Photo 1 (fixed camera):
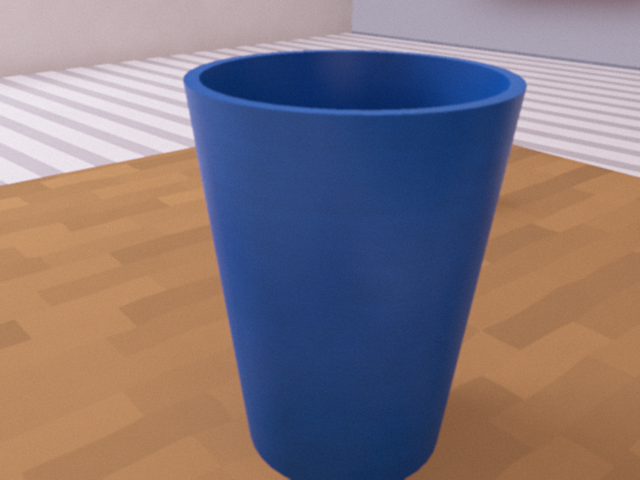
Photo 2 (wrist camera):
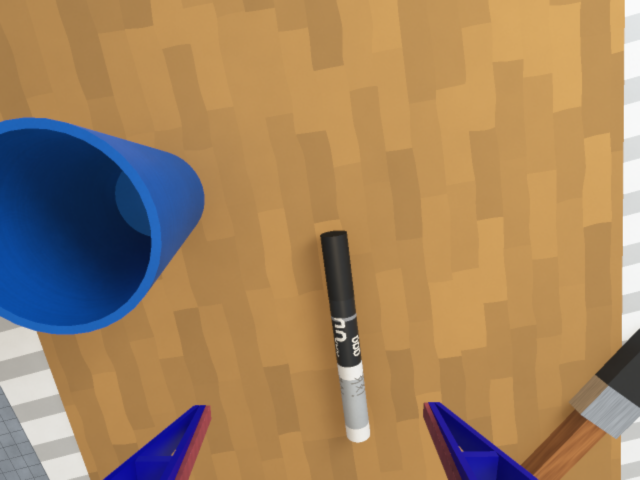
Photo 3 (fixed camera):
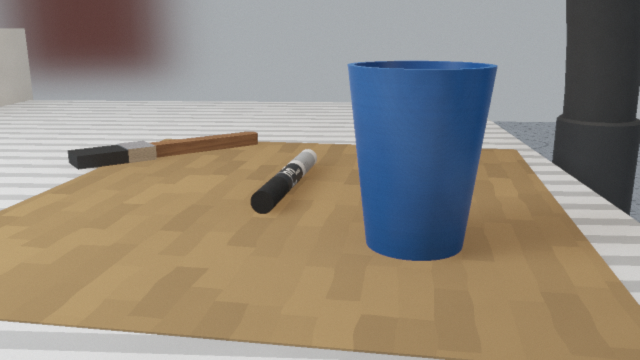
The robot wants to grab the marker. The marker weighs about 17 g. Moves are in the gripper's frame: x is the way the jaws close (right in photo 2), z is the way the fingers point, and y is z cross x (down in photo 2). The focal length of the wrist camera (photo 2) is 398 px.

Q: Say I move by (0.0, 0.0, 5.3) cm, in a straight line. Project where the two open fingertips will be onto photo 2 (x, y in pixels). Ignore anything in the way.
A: (244, 326) and (388, 324)

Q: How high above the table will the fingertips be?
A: 9.2 cm

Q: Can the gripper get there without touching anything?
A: Yes
